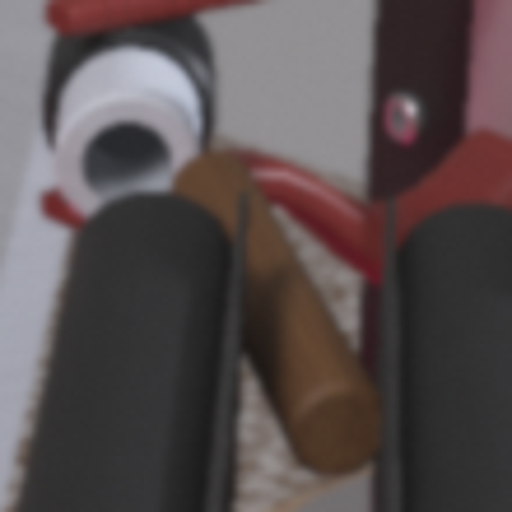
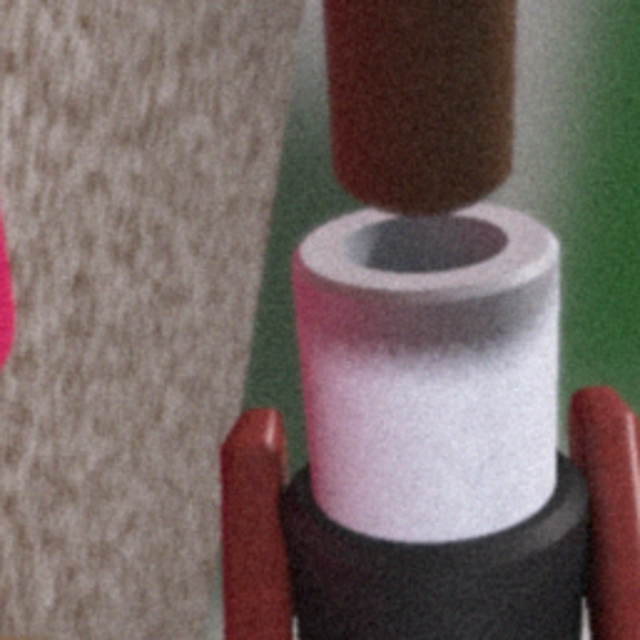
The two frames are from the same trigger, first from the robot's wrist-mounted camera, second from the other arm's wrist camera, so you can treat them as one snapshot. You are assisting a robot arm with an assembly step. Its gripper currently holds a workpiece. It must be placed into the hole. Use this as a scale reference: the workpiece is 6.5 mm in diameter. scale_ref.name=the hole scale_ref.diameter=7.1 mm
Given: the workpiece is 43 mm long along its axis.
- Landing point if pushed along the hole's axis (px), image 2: [427, 300]
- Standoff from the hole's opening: 4.6 mm
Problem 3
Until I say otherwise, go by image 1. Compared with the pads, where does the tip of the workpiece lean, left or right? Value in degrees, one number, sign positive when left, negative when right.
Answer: 13.9
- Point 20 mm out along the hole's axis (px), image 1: [122, 264]
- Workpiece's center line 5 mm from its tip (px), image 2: [420, 41]
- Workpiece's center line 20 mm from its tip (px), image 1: [264, 289]
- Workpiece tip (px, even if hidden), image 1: [210, 188]
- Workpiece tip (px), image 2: [423, 180]
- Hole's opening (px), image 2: [424, 242]
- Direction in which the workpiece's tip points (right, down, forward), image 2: [0.05, 0.69, 0.72]
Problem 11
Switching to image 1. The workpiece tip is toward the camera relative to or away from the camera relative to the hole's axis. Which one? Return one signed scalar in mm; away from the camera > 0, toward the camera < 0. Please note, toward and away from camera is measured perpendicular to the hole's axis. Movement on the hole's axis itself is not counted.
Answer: 0.4
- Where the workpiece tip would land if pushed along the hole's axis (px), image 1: [209, 167]
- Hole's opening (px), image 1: [127, 163]
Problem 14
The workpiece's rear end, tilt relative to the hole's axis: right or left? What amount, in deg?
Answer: 9.9° right
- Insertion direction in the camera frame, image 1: [-0.14, -0.23, 0.96]
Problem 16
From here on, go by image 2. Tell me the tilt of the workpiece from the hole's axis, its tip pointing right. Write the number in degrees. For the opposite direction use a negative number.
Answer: -0.9
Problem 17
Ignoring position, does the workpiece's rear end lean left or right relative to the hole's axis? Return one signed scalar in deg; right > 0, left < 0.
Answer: 0.9
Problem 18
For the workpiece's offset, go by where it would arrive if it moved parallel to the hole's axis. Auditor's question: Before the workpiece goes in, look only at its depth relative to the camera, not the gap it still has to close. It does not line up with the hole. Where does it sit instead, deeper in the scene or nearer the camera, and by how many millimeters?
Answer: Nearer the camera, 6.4 mm
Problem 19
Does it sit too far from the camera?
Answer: No.
